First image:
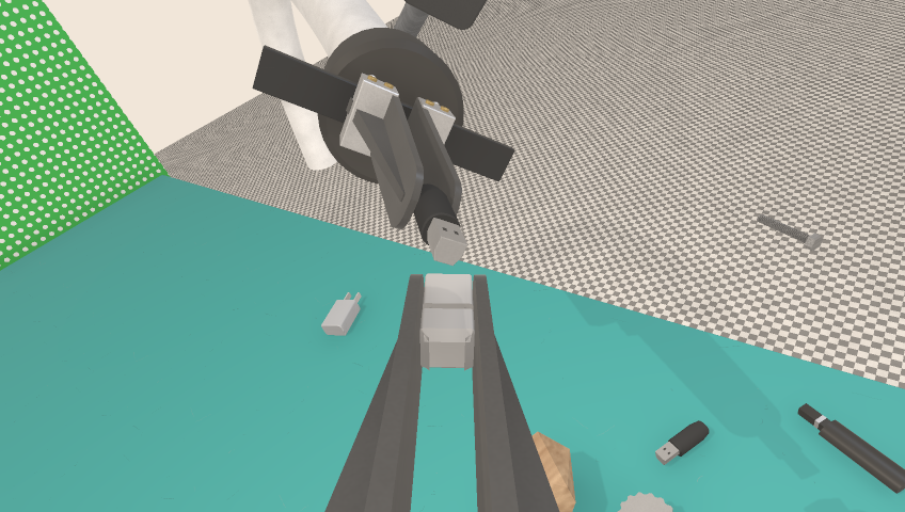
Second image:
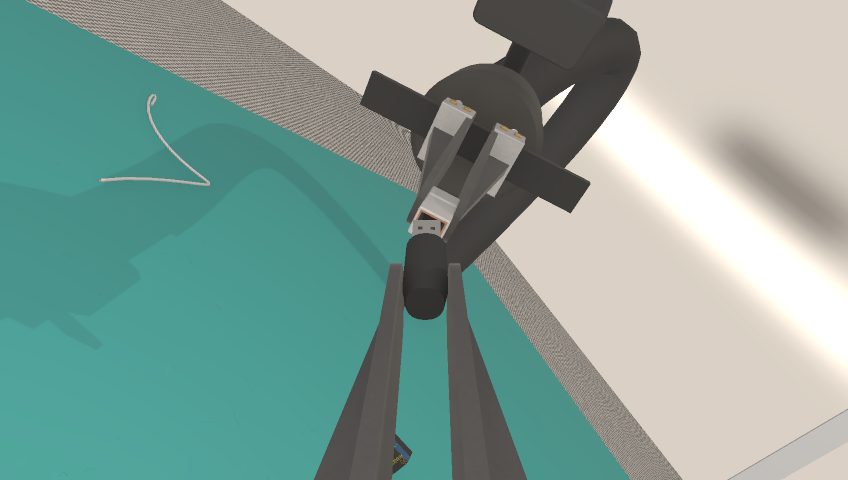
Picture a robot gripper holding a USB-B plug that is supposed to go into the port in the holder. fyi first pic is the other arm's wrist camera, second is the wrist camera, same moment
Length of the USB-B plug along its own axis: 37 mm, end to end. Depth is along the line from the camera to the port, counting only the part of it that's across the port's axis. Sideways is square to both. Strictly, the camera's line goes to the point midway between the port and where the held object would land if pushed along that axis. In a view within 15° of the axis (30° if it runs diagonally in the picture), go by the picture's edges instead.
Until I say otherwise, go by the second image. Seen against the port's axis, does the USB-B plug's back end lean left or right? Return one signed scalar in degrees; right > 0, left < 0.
+12

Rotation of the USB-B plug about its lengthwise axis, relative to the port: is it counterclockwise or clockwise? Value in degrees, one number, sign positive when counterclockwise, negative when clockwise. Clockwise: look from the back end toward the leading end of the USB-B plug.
+24

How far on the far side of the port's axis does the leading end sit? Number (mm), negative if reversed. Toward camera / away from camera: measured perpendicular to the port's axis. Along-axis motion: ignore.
-4.5

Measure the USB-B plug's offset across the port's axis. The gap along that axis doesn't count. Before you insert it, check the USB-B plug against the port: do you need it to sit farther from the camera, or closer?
Farther
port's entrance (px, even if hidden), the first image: (448,291)
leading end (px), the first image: (449,252)
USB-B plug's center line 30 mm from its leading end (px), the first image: (430,205)
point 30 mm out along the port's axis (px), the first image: (449,237)
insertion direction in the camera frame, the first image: [-0.01, 0.49, -0.87]
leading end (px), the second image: (426,230)
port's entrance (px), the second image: (428,227)
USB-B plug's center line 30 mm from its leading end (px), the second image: (425,286)
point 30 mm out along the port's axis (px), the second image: (405,269)
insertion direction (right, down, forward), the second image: [0.21, -0.41, 0.89]
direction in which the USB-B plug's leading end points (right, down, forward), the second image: [0.02, -0.48, 0.88]
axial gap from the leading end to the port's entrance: 11.9 mm
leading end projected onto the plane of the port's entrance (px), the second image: (434,216)
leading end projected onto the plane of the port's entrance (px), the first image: (448,275)

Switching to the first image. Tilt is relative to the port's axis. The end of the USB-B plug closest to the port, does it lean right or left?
It leans right.

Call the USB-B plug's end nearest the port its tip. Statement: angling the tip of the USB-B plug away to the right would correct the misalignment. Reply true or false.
false
